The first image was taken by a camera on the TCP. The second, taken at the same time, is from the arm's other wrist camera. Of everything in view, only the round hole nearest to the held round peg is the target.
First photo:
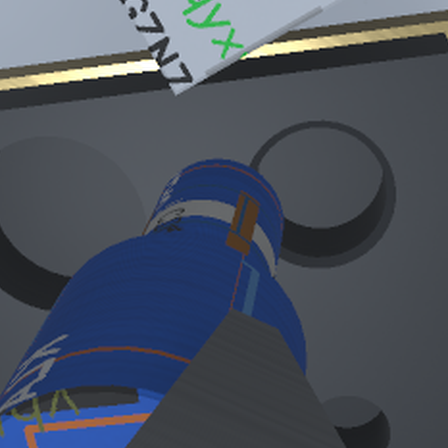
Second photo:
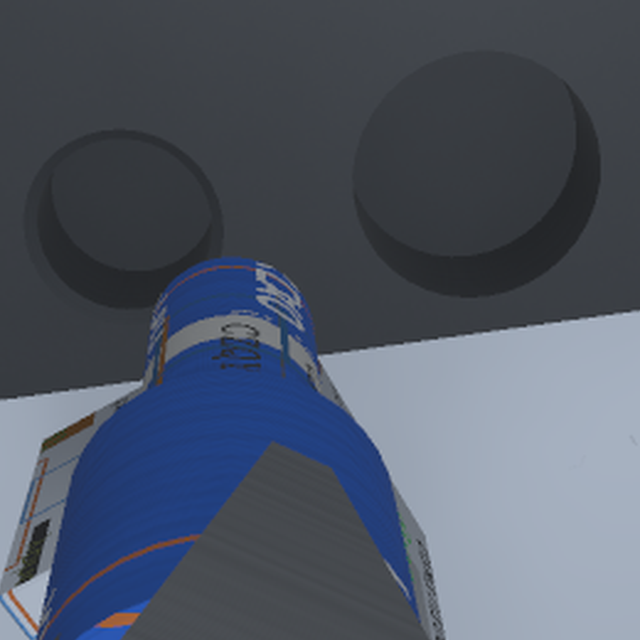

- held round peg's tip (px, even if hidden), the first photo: (221, 217)
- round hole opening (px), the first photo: (319, 196)
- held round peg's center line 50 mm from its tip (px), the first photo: (182, 338)
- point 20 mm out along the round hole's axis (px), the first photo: (317, 230)
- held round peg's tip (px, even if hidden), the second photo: (232, 330)
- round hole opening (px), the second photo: (124, 230)
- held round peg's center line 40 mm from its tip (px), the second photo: (231, 459)
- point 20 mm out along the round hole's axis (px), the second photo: (112, 274)
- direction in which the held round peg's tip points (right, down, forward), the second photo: [-0.04, -0.48, 0.88]
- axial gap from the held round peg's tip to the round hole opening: 29 mm
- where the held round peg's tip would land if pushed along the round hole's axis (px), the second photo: (235, 261)
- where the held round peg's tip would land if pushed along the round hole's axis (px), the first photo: (234, 170)
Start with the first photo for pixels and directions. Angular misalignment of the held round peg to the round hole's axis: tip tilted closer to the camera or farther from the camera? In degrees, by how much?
closer, 0.5°
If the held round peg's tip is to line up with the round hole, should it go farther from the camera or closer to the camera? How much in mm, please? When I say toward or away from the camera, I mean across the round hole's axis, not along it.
farther, 3 mm
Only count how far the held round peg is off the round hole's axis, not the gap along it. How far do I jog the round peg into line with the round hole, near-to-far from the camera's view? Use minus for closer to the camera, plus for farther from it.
+3 mm
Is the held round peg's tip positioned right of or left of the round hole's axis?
left
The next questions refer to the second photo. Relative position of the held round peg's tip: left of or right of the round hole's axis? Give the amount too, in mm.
right, 17 mm
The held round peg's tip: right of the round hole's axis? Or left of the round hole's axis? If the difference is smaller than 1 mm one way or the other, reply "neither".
right
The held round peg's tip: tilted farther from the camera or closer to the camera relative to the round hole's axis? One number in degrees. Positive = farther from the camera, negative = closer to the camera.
+0.6
